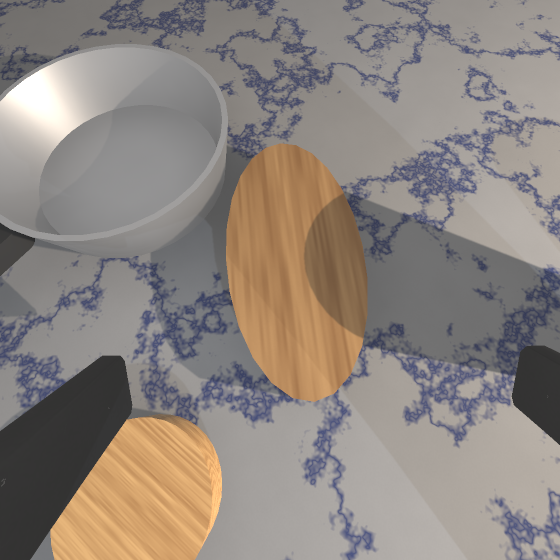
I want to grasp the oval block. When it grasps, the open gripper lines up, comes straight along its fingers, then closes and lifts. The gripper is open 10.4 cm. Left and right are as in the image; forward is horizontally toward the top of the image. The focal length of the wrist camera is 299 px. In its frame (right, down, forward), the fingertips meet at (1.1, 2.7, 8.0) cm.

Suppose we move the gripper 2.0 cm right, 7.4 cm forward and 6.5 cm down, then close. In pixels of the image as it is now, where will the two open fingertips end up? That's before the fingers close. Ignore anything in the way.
(243, 246) and (430, 242)

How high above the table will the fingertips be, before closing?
2.0 cm

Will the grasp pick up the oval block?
No.

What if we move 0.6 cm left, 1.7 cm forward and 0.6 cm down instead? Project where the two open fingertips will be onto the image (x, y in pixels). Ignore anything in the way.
(129, 325) and (468, 317)
